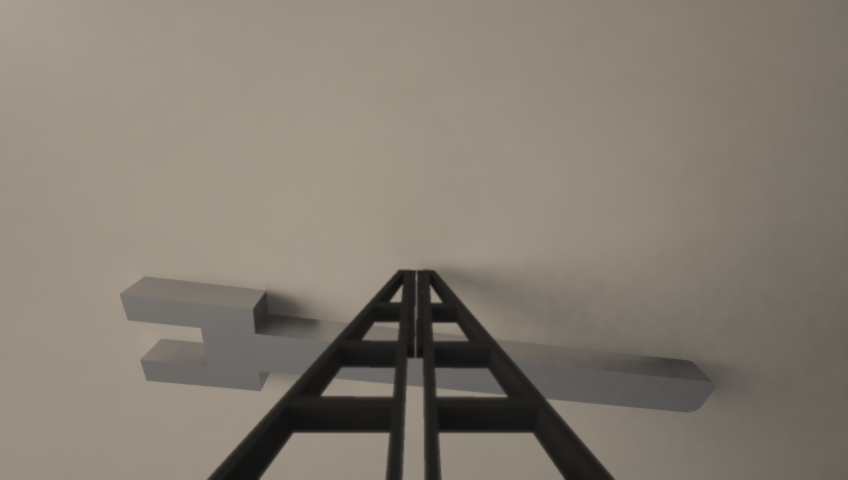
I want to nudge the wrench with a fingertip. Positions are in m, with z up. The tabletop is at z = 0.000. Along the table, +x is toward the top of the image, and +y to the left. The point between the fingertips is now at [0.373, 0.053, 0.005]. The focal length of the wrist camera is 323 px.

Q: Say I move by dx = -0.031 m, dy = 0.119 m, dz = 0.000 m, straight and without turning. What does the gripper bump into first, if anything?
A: The wrench
